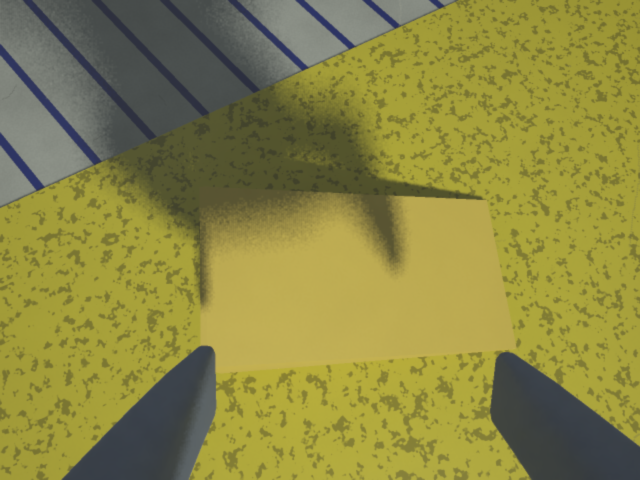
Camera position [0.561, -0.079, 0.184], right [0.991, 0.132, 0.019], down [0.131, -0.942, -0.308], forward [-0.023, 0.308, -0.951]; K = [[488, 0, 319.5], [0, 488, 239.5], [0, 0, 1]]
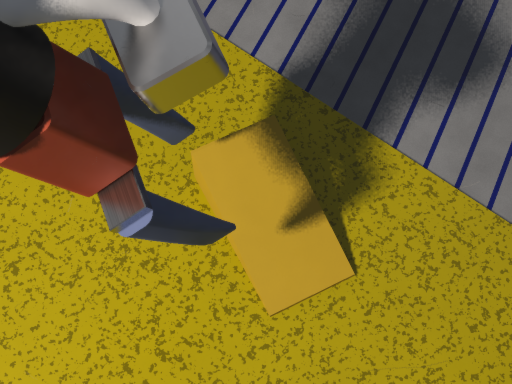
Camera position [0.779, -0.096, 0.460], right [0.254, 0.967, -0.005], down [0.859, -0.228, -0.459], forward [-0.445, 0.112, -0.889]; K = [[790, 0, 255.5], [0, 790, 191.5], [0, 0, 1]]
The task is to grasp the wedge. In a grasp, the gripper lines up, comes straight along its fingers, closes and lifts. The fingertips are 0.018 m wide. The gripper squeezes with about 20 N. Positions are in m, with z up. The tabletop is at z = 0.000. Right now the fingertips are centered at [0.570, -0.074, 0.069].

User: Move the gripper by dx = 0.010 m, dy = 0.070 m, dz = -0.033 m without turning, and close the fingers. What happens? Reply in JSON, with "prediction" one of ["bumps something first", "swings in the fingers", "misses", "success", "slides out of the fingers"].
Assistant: {"prediction": "misses"}

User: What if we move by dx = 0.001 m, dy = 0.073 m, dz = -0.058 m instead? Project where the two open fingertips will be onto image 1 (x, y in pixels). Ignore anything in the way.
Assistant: [283, 191] and [445, 195]

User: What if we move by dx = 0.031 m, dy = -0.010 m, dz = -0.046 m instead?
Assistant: [337, 431] and [539, 435]

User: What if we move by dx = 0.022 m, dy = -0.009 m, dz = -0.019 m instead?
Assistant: [307, 431] and [550, 436]

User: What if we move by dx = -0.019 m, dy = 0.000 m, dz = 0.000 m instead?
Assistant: [132, 368] and [409, 374]

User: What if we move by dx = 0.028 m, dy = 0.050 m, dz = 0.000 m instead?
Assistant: [360, 193] and [603, 199]

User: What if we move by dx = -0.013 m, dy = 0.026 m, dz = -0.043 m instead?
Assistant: [218, 296] and [409, 300]

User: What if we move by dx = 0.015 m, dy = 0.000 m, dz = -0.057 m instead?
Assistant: [290, 392] and [476, 395]
